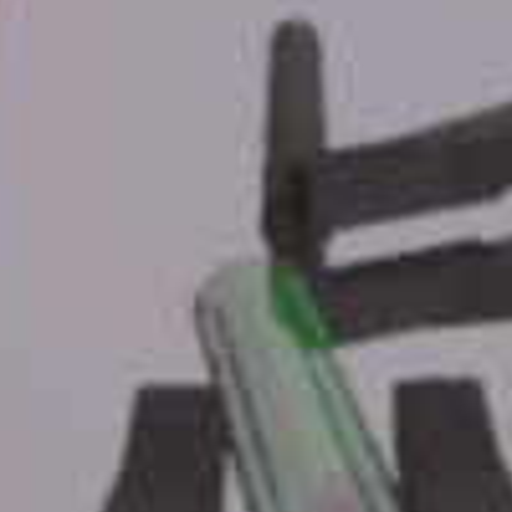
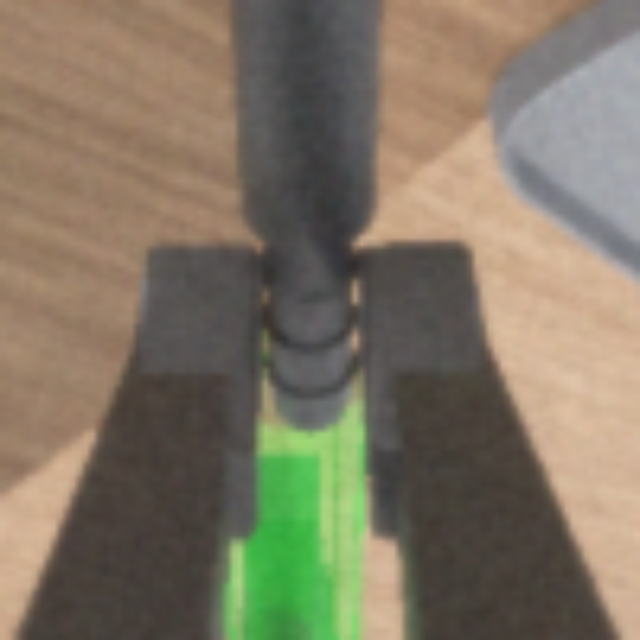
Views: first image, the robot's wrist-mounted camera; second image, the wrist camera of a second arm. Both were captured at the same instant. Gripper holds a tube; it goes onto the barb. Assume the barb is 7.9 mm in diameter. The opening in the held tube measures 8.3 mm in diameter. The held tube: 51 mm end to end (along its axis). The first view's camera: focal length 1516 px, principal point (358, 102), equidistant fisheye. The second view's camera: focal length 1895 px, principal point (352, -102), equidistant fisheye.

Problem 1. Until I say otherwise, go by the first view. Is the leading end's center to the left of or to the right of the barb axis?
Left

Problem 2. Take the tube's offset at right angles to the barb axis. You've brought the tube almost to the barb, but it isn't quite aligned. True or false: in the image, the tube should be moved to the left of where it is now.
False

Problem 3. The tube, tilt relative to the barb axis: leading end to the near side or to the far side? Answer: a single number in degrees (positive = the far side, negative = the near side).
+1.1

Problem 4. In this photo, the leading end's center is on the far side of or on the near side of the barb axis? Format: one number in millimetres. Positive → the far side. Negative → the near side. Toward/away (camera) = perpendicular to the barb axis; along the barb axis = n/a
-1.5

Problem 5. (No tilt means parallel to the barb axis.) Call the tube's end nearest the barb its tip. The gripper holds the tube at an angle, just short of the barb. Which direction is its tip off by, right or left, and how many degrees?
Left, 9.6 degrees

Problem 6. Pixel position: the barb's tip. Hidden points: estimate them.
(298, 309)

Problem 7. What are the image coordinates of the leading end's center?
(250, 308)

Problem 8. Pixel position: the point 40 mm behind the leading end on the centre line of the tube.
(311, 475)

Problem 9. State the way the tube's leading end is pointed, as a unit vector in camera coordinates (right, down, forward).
[-0.21, -0.27, 0.94]

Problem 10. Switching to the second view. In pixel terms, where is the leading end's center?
(291, 371)

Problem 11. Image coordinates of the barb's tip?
(311, 403)

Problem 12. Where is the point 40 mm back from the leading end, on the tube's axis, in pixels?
(294, 634)

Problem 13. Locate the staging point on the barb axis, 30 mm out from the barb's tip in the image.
(314, 569)

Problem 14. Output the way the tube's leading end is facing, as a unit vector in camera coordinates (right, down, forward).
[0.01, -0.86, -0.51]

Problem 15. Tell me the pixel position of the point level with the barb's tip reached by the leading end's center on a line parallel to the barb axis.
(290, 351)

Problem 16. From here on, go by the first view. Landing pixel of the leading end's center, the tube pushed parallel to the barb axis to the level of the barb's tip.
(250, 297)
